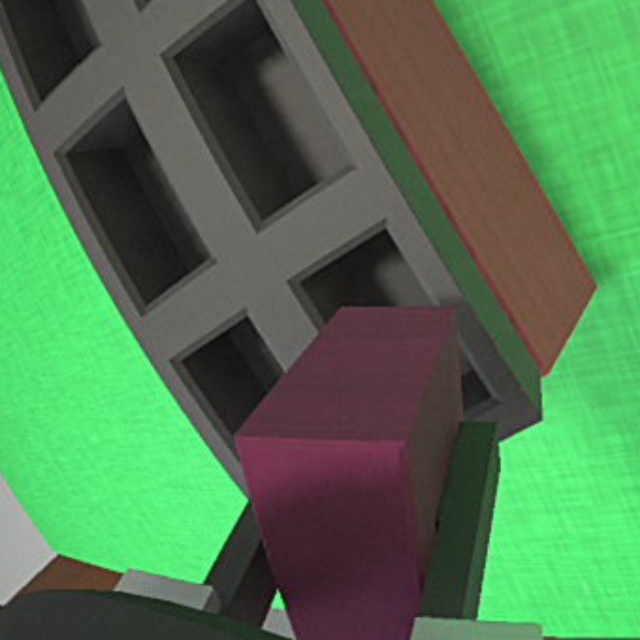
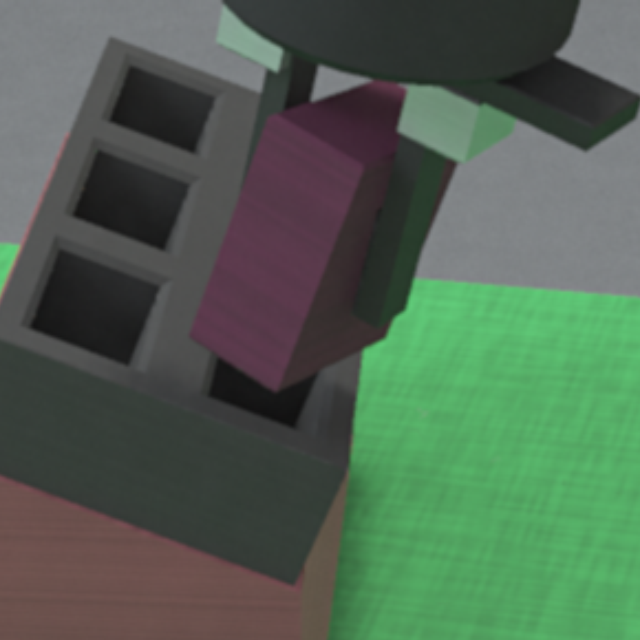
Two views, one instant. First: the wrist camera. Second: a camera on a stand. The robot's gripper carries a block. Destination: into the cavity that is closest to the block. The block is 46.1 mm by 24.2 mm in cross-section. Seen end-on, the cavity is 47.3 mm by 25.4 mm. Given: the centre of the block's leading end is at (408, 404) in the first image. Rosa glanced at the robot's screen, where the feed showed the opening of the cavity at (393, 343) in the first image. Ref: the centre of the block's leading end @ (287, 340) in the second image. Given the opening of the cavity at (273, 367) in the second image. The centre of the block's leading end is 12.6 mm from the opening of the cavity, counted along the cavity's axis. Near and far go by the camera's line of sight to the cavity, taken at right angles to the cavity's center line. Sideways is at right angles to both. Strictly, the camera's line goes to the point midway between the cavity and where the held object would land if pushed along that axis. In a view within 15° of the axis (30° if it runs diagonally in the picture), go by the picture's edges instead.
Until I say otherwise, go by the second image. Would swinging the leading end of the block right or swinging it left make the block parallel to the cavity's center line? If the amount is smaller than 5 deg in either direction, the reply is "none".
none

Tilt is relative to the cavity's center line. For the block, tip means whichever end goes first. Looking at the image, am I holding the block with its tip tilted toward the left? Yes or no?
No

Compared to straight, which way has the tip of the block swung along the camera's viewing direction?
Away from the camera

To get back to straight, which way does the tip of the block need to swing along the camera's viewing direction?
Toward the camera

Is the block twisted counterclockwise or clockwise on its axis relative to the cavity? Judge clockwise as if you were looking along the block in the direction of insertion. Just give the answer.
Clockwise

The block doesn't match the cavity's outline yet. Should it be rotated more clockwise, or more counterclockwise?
It should be rotated more counterclockwise.

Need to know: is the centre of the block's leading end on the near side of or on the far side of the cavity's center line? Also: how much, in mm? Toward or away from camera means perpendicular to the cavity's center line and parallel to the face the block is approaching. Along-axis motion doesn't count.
Near side, 11 mm

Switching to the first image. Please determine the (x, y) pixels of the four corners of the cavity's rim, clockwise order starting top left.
(296, 284), (384, 228), (492, 400), (404, 445)

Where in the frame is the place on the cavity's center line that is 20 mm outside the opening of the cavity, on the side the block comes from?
(374, 375)

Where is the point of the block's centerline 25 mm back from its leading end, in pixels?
(384, 466)

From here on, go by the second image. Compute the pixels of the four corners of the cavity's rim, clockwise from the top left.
(230, 304), (332, 343), (318, 434), (209, 393)

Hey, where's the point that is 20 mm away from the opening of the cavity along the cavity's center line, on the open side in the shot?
(305, 292)

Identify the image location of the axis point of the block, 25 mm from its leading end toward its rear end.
(325, 244)

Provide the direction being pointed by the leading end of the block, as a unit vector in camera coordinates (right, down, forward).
[-0.26, 0.80, 0.54]

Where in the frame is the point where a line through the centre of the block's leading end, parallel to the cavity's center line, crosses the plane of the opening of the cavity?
(267, 388)

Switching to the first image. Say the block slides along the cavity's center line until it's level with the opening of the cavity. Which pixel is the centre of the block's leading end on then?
(417, 382)

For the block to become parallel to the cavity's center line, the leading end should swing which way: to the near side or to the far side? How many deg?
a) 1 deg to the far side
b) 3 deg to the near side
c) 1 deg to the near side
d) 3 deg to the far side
d

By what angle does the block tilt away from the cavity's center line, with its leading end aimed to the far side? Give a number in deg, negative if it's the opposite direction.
-3
